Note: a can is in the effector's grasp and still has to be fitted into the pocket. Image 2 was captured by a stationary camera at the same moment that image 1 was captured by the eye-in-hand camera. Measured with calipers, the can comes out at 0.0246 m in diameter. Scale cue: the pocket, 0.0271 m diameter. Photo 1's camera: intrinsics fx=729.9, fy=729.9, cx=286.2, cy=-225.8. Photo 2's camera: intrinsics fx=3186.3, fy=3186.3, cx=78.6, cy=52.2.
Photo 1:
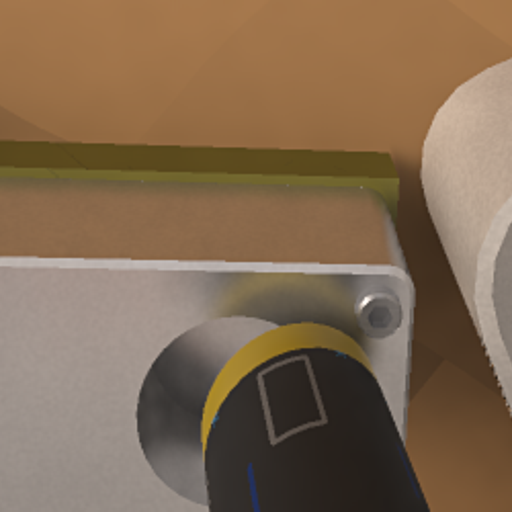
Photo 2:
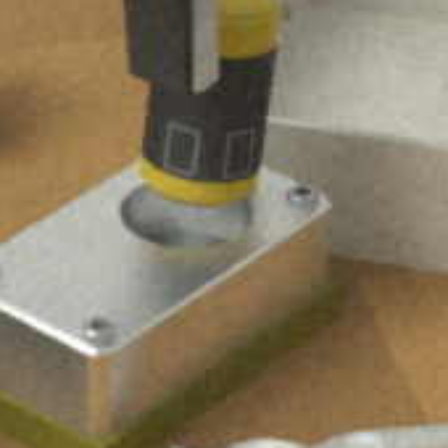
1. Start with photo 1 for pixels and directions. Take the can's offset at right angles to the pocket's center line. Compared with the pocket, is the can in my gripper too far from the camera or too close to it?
It's too close to the camera.

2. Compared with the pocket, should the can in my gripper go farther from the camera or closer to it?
It should go farther from the camera.

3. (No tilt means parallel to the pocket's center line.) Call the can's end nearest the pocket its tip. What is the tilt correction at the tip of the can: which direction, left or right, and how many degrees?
Right, 8.6°

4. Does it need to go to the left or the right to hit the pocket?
left

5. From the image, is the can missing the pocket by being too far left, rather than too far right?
No
